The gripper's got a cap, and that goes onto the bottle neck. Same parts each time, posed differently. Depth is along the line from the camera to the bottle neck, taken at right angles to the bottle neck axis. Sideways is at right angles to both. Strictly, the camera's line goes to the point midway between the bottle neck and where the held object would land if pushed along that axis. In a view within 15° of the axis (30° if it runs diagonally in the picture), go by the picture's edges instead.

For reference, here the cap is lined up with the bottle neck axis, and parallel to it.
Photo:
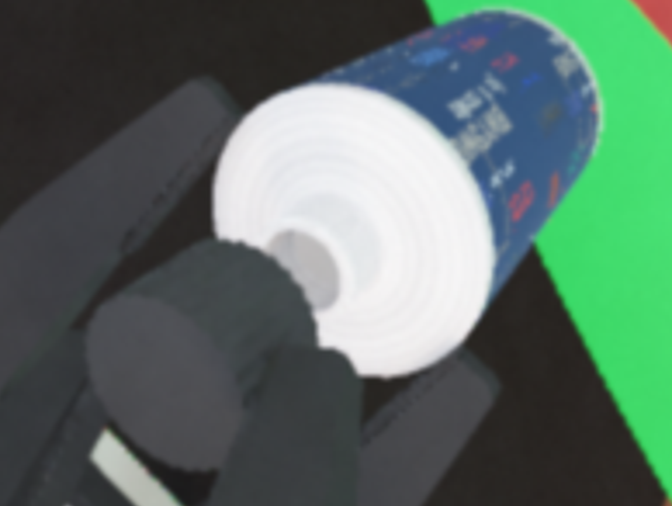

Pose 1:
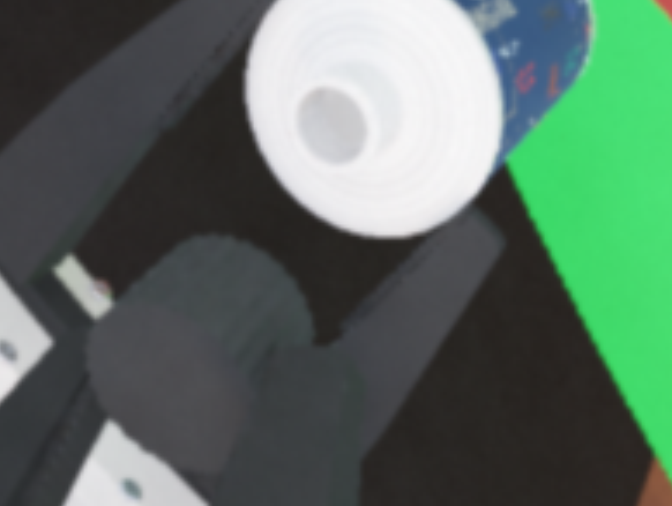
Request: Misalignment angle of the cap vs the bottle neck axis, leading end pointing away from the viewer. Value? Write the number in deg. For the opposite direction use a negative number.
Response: 3.0
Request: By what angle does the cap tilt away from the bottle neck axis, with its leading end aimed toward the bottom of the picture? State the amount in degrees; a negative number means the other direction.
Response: -4.8
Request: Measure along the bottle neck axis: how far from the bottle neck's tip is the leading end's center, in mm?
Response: 37.1 mm

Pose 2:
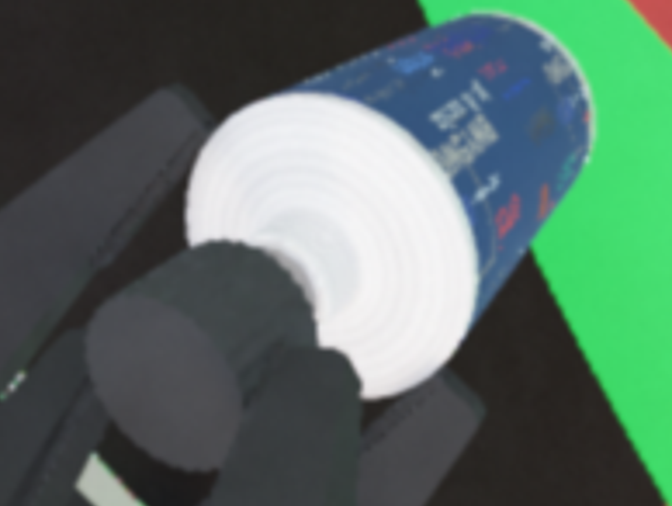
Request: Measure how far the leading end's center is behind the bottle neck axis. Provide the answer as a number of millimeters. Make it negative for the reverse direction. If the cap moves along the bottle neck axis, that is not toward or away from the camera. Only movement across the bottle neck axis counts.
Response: 0.3
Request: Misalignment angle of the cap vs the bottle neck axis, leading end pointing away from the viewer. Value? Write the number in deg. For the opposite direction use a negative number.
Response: 0.0
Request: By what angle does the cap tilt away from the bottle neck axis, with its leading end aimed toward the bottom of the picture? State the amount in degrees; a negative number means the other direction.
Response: 0.0
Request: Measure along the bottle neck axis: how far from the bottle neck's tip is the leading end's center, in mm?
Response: 8.2 mm

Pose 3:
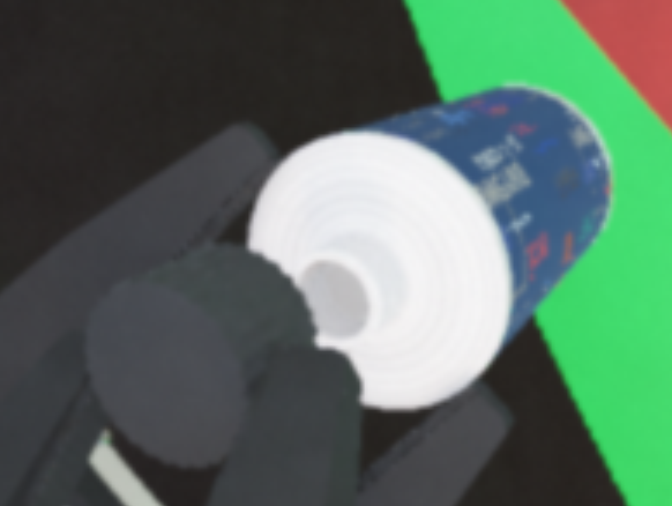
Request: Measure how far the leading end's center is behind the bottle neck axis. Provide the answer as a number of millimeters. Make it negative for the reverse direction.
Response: -2.8
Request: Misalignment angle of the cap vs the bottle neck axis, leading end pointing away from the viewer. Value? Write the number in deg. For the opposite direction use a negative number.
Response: 2.4
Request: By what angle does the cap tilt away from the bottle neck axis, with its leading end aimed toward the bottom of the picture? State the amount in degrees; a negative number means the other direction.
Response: -1.3
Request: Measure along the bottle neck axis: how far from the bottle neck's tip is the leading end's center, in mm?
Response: 26.4 mm

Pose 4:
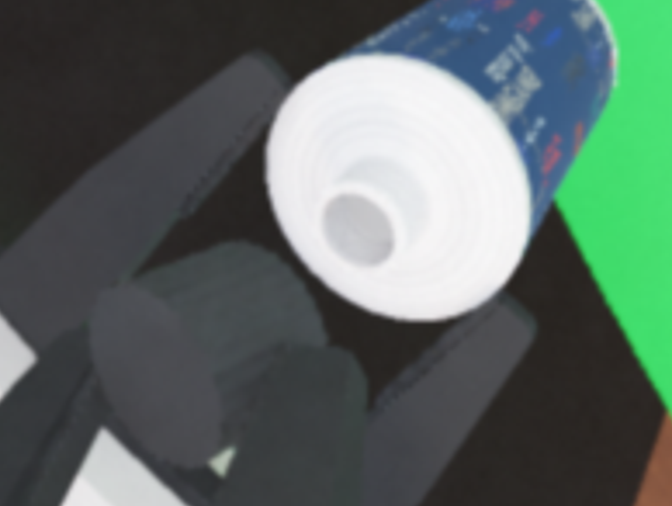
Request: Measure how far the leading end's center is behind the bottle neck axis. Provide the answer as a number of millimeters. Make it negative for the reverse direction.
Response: -1.5
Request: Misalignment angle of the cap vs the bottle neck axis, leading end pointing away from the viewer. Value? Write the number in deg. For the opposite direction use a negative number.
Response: -3.3
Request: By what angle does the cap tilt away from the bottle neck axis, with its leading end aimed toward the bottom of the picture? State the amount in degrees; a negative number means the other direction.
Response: 14.1
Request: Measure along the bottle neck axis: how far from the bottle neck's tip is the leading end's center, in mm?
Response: 32.5 mm

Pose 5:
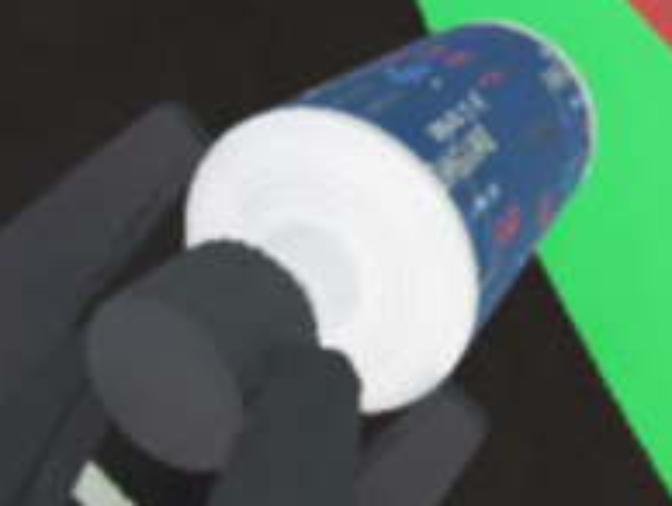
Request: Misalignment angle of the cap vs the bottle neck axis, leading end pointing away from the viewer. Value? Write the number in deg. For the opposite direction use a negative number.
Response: -0.5
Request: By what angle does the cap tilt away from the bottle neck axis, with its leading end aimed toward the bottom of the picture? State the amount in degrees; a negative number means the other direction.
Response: 0.0
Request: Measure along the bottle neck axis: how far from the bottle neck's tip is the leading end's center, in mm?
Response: 7.1 mm

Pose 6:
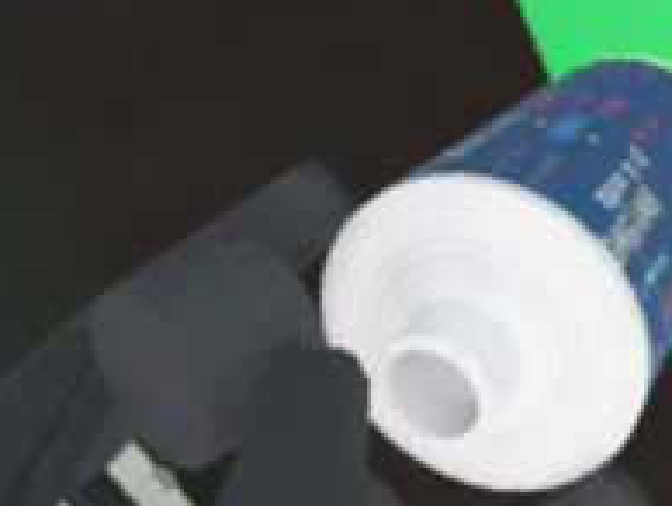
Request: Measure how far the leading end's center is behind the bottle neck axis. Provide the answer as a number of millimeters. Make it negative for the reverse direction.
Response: 9.8
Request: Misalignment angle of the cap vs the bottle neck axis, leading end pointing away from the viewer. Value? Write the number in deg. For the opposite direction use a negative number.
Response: -9.8
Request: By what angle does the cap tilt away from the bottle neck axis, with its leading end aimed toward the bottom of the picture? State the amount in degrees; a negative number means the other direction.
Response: 7.7
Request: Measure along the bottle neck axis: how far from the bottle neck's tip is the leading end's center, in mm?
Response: 2.7 mm

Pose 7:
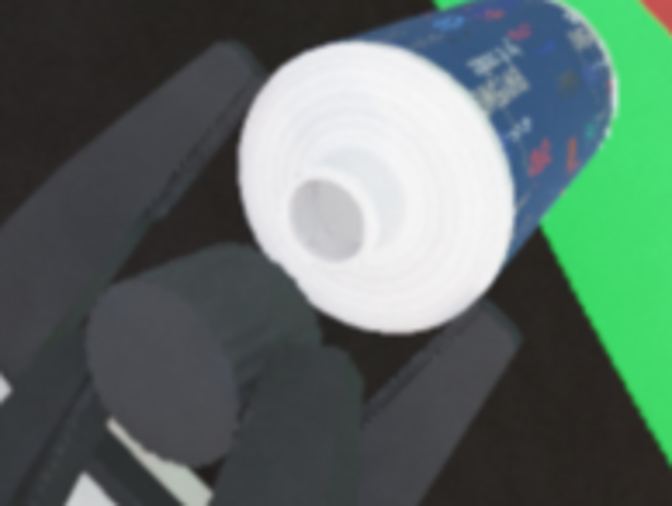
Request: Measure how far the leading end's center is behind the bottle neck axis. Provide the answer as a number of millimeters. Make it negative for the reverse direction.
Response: 5.0
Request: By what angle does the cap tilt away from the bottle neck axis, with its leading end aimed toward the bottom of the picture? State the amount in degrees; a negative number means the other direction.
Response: 5.2
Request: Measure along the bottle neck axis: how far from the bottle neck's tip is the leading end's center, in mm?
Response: 22.4 mm
